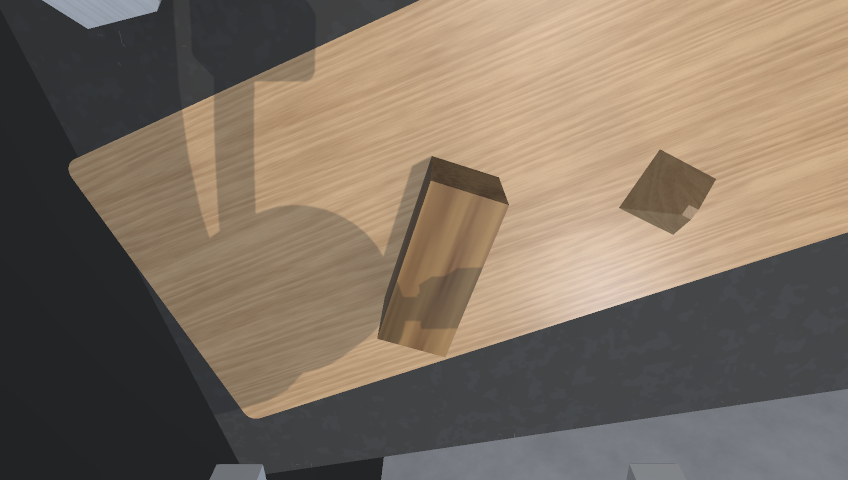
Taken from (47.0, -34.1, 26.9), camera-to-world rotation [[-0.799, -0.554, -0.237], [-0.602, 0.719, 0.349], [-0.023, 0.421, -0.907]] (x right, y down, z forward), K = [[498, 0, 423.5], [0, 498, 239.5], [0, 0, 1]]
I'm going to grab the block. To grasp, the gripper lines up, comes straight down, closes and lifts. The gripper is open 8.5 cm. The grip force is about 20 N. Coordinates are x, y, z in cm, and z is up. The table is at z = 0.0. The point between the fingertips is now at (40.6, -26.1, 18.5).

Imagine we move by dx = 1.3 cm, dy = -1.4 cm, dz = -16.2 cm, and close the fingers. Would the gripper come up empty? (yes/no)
no

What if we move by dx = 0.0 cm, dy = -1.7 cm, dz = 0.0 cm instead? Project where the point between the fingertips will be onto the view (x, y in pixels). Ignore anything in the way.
(490, 437)

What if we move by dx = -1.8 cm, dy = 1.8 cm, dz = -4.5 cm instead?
(451, 419)

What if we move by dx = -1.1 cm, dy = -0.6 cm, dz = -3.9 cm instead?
(484, 375)

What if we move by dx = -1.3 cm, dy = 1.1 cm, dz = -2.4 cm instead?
(455, 447)
